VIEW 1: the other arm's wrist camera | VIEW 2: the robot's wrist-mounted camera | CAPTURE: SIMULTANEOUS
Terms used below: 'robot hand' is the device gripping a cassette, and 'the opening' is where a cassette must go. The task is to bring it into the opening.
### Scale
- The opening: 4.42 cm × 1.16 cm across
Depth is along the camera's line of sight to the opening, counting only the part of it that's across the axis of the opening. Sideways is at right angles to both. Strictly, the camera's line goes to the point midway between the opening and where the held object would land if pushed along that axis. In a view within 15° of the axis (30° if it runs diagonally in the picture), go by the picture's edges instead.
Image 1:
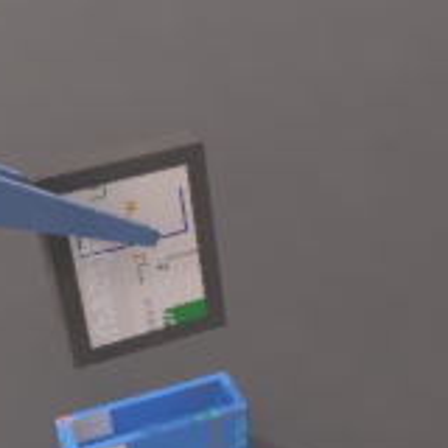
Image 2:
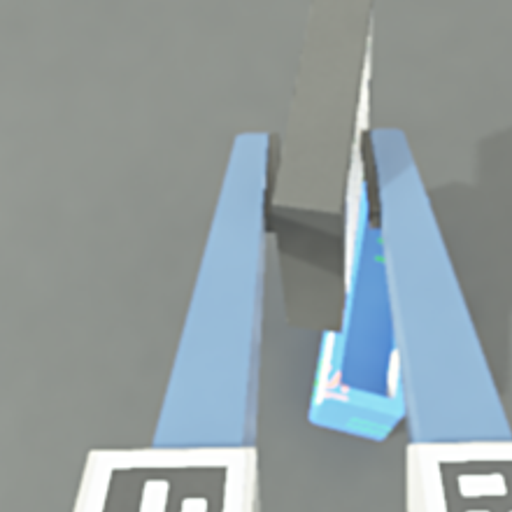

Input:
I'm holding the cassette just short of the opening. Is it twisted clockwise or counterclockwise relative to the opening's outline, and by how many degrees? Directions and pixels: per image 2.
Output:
Counterclockwise, 2 degrees.

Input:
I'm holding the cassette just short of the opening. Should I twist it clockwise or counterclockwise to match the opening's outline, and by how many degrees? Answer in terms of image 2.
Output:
Clockwise, 2 degrees.

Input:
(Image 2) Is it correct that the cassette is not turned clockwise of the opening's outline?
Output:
Yes

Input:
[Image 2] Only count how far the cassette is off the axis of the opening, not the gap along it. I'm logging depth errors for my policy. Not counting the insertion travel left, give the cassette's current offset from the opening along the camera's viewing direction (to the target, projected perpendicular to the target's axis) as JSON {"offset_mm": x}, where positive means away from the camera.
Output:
{"offset_mm": 1.0}

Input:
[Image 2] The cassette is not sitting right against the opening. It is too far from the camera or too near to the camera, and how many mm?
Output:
Too far from the camera, by 1.0 mm.

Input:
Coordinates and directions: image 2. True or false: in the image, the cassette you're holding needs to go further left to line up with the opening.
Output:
False

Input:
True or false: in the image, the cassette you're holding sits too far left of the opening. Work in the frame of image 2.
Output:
True

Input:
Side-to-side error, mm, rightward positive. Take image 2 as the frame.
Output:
-14.8 mm

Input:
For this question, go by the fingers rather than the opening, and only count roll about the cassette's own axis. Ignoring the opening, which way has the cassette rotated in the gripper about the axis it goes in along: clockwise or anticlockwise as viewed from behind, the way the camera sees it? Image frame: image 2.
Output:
clockwise

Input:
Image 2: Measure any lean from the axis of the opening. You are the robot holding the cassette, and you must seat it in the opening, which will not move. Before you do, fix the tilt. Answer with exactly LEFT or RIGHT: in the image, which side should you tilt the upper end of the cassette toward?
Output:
RIGHT

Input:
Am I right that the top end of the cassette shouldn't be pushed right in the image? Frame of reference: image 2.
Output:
No

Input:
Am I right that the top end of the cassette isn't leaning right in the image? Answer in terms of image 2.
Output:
Yes
